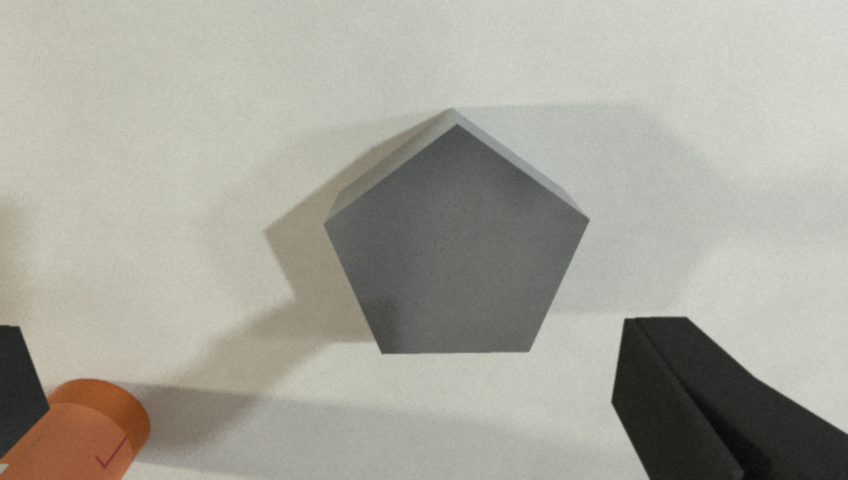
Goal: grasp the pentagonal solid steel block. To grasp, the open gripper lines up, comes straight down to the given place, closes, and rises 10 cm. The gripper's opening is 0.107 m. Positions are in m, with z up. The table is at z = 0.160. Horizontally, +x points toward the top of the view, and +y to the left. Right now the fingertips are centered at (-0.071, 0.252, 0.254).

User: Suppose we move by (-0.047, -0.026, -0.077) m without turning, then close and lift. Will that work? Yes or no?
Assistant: No
